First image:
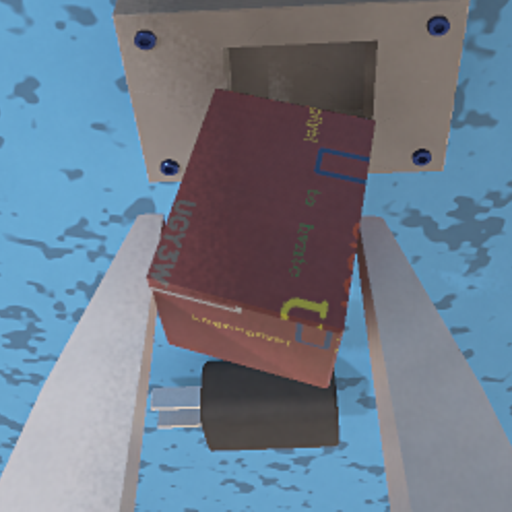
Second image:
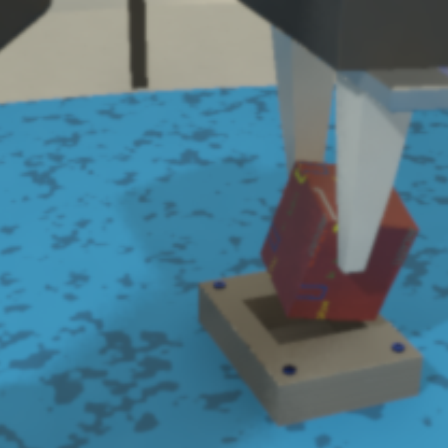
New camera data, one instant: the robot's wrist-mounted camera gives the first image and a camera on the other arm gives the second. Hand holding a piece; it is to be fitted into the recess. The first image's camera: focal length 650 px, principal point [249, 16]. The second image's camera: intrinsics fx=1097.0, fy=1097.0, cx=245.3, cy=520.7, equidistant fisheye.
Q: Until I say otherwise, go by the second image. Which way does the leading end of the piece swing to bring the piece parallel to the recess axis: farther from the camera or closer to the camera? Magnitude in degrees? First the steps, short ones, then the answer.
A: Leading end at [316, 288]
10 mm back along its center line: [327, 263]
If it were straight, that would be at [317, 258]
The difference has a component of 2.2 px closer to the camera
At about 1.48 px/mm, that's 2.2 / 1.48 = 1.5 mm
Its tail end leans asin(1.5 / 10) = 9° that way, so its leading end points farther from the camera
=> closer, 9°
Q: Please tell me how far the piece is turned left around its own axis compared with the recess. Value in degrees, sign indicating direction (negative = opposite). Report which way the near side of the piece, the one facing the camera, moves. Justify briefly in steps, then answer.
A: Across its leading end, its midline runs from [274, 286] to [356, 290]
Matched to the recess, that would run from [275, 288] to [355, 288]
So it's rolled about 4° left
=> 4
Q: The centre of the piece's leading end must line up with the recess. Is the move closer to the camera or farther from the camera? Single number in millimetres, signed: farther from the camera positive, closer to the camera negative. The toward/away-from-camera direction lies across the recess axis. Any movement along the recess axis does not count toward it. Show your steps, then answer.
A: The second image: leading end at [316, 288], recess at [304, 313]
The first image: leading end at [291, 145], recess at [301, 102]
Let g be the gap along the axis, d the offset away from the second image's camera, and s the offset to the right in the second image
s ≈ 3.4 mm
In the second image it looks 7.9 mm out along the axis: 0.87 g + 0.49 d = 7.9
In the first image it looks -2.6 mm across the axis (right is positive): 0.87 d - 0.49 s = -2.6
Solving: g = 9.7 mm, d = -1.1 mm
=> 1.1
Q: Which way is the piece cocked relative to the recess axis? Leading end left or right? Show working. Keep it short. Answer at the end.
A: Leading end at [316, 288]
10 mm back along its center line: [327, 263]
If it were straight, that would be at [317, 258]
The difference has a component of 9.6 px right
At about 3.34 px/mm, that's 9.6 / 3.34 = 2.9 mm
Its tail end leans asin(2.9 / 10) = 17° that way, so its leading end points left
=> left
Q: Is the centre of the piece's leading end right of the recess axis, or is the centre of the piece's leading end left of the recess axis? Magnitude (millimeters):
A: right, 3.4 mm
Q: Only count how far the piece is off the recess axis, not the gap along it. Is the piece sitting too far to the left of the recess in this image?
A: No
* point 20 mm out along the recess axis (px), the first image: [307, 177]
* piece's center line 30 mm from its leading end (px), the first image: [253, 298]
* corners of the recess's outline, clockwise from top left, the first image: [222, 47], [377, 40], [370, 150], [233, 156]
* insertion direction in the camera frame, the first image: [0.00, -0.57, 0.82]
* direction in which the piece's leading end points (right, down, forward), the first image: [0.25, -0.71, 0.66]
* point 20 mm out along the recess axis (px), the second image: [306, 255]
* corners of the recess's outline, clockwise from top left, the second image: [241, 300], [326, 284], [369, 327], [279, 345]
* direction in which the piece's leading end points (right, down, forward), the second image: [-0.28, 0.61, 0.74]
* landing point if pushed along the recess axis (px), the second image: [314, 315]
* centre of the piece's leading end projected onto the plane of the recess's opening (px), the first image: [289, 111]
